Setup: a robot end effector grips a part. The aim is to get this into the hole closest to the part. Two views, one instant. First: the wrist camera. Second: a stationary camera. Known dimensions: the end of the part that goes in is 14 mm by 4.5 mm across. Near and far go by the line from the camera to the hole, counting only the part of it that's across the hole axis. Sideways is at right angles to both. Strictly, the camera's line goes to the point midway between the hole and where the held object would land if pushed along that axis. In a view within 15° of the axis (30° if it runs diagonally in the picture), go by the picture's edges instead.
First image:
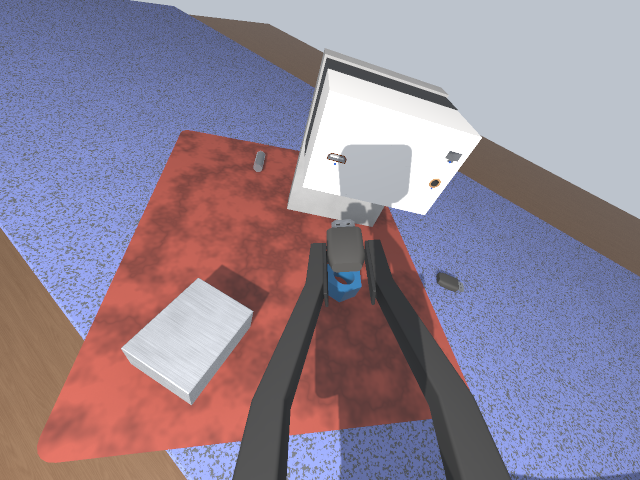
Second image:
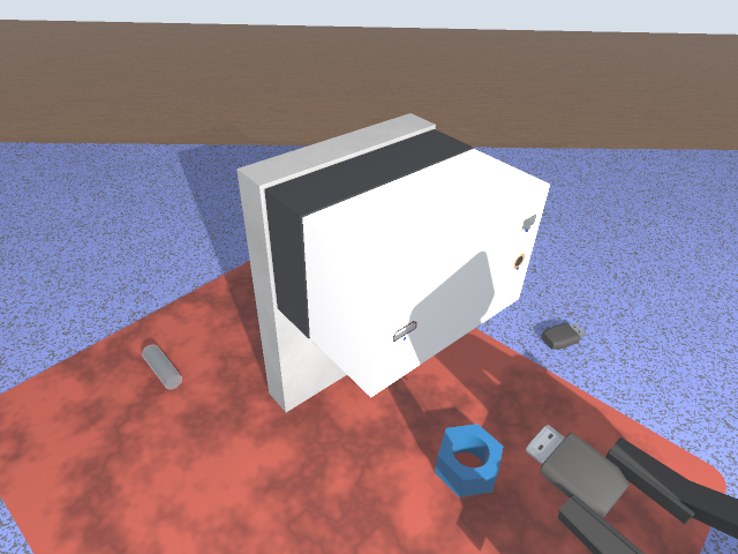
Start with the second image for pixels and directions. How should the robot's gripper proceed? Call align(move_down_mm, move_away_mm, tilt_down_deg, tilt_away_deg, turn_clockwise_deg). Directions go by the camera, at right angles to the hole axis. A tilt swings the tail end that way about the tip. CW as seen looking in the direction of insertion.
align(0.1, 0.3, 0, 0, 20)
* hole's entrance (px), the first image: (337, 157)
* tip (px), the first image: (342, 222)
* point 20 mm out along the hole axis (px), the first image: (338, 171)
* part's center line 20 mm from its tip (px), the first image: (344, 246)
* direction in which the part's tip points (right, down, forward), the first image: [0.00, -0.72, 0.69]
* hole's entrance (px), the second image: (405, 330)
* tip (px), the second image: (536, 436)
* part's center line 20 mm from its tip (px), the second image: (580, 471)
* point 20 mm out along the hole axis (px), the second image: (434, 354)
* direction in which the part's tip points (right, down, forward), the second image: [-0.65, -0.49, 0.58]
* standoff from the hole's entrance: 78 mm
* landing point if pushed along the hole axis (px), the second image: (404, 330)
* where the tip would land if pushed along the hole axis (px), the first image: (337, 157)
